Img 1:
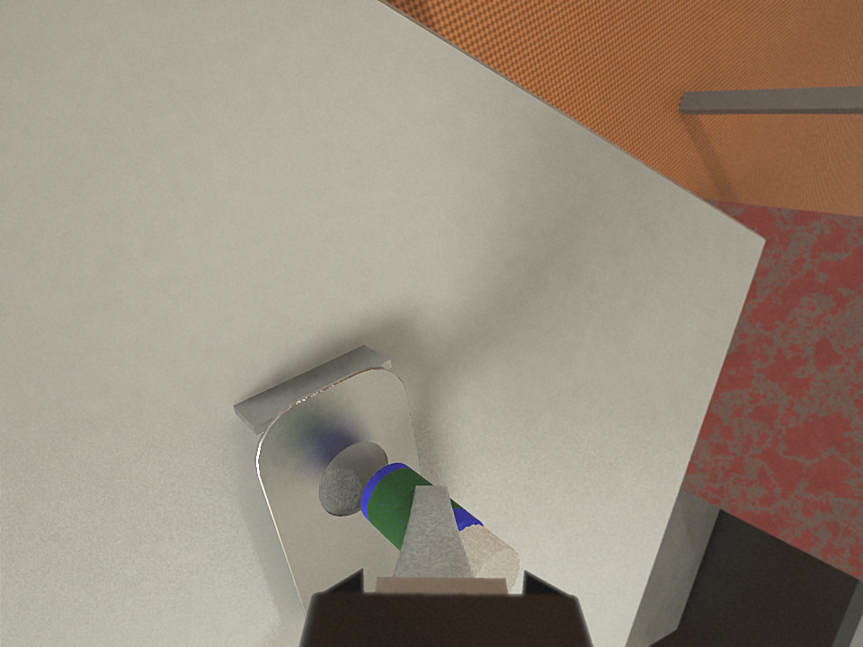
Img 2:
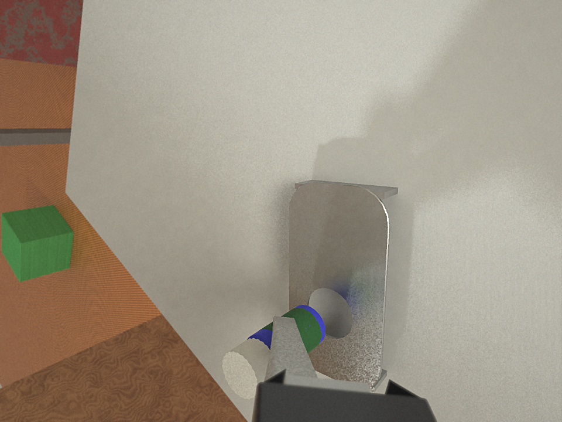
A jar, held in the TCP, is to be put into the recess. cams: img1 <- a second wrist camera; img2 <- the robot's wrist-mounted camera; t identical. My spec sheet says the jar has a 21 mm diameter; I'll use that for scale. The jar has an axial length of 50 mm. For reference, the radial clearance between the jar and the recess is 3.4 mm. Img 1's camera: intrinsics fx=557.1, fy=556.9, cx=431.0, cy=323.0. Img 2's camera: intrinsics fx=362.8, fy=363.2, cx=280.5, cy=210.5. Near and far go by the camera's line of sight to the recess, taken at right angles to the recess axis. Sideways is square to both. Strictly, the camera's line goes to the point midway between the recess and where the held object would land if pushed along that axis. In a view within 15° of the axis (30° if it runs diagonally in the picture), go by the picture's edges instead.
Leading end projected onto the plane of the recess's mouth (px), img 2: (323, 313)
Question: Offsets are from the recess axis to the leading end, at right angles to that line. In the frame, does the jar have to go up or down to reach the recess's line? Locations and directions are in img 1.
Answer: It has to go down in the frame.
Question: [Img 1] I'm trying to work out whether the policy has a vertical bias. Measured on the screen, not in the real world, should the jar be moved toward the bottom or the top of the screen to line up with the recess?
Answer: Bottom
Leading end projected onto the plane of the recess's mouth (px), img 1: (363, 471)
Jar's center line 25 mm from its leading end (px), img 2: (279, 345)
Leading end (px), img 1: (384, 489)
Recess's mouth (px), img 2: (329, 313)
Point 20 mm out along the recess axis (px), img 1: (388, 509)
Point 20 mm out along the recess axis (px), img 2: (307, 329)
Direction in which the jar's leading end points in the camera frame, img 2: [0.62, -0.18, 0.76]
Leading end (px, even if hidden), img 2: (309, 323)
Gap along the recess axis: 13 mm
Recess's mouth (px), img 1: (355, 479)
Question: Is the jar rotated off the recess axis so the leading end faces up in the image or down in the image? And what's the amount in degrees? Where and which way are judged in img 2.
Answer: 0°
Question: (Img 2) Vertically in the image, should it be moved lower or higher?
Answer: Lower
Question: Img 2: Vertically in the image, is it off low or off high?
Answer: High
